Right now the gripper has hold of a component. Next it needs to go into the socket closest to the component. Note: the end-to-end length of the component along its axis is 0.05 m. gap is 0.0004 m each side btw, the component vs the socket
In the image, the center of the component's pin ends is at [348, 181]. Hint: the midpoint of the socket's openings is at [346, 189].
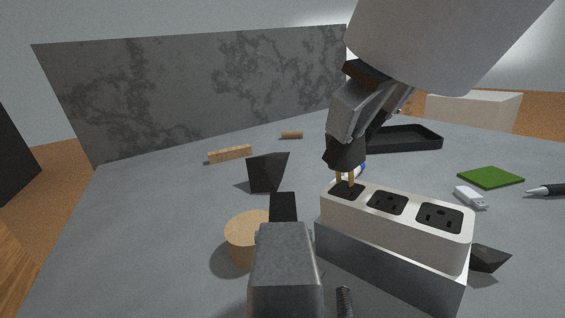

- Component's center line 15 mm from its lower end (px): [347, 167]
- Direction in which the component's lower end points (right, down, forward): [0.16, 0.92, 0.37]
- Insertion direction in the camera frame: [0.11, 0.90, 0.41]
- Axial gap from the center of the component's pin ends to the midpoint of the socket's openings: 6 mm
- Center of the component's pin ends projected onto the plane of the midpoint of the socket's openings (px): [348, 187]

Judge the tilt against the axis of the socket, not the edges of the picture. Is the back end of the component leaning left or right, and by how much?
Left, 4°

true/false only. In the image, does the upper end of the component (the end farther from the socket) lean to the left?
true

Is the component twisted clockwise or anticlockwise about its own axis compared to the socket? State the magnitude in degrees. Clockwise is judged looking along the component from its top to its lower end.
Clockwise, 6 degrees

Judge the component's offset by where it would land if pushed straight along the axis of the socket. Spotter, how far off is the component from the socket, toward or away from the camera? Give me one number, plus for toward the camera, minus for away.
-3 mm

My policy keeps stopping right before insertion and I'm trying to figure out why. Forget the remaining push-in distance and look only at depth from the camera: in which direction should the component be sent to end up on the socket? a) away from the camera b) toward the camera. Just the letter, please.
b

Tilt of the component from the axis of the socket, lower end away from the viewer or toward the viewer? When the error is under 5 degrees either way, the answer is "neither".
neither
